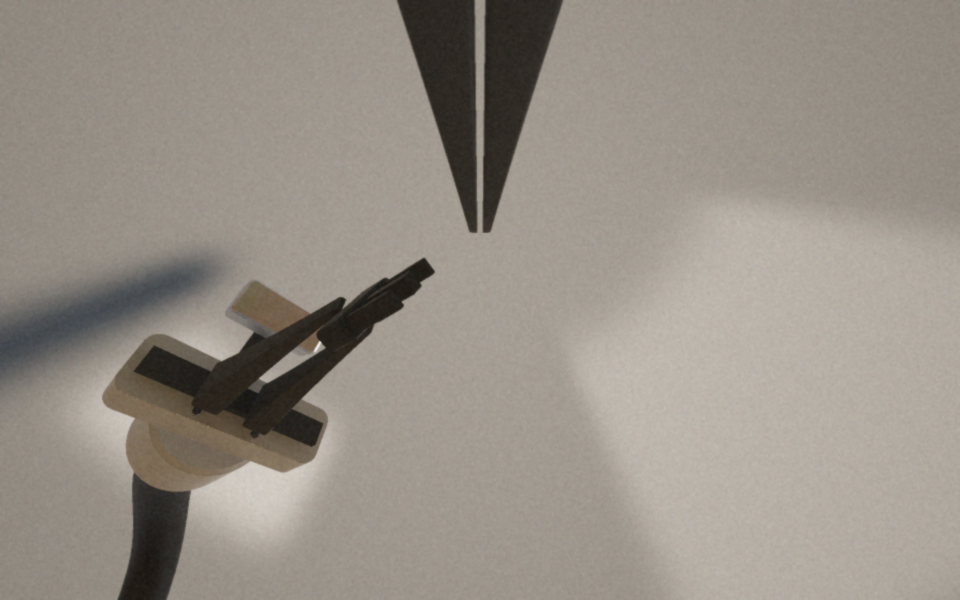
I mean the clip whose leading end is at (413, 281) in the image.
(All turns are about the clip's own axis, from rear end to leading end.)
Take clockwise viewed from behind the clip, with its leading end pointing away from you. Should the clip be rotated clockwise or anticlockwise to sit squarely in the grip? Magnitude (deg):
Clockwise, 19.7°
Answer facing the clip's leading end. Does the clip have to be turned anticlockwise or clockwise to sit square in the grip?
Anticlockwise
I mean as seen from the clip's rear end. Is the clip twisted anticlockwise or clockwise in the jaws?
Anticlockwise
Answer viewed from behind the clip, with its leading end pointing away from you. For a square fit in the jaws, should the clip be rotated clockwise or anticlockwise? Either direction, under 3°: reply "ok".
Clockwise
